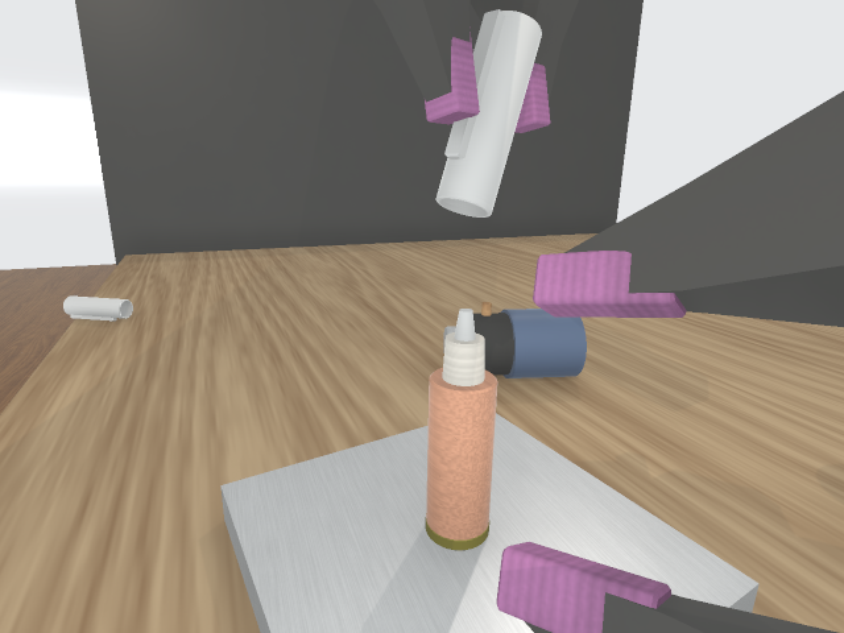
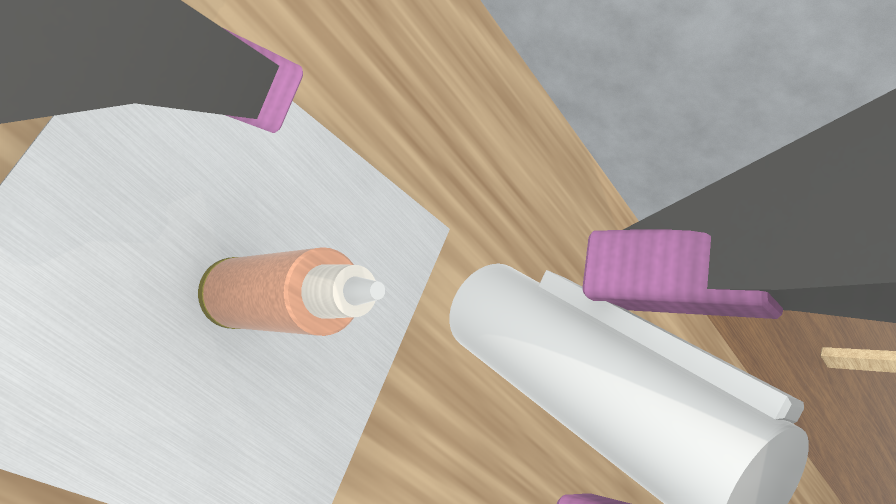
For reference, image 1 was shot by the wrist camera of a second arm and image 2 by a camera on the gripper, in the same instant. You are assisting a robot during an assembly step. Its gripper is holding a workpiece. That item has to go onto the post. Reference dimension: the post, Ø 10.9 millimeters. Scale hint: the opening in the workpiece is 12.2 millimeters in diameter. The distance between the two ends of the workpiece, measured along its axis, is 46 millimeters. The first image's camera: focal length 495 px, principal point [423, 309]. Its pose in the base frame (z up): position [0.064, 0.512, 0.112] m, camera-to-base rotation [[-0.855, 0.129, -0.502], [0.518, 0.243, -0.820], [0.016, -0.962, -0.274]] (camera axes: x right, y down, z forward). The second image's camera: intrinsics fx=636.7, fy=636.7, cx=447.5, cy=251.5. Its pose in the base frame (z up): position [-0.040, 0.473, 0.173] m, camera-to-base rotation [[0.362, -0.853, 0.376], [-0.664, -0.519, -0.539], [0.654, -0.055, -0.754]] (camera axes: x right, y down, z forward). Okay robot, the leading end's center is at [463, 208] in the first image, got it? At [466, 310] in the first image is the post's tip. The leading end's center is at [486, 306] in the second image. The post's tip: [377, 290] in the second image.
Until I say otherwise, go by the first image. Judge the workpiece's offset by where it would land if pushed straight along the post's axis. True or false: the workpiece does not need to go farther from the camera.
True
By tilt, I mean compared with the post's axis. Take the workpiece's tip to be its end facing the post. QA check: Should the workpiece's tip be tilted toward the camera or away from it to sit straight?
The tip should be tilted 18.8° away from the camera.
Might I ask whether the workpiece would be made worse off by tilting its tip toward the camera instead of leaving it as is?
Yes
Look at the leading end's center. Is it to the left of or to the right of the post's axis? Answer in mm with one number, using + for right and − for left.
-2
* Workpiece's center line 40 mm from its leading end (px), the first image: [507, 52]
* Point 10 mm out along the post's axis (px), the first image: [467, 270]
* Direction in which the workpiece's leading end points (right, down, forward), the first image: [-0.27, 0.96, -0.03]
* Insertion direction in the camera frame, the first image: [-0.02, 0.96, 0.27]
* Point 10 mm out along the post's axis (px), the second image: [411, 290]
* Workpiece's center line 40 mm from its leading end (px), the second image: [713, 456]
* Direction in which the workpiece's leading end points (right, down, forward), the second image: [-0.55, -0.33, 0.77]
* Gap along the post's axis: 25 mm
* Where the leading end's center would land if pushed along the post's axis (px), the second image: [391, 304]
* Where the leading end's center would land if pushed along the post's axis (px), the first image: [459, 306]
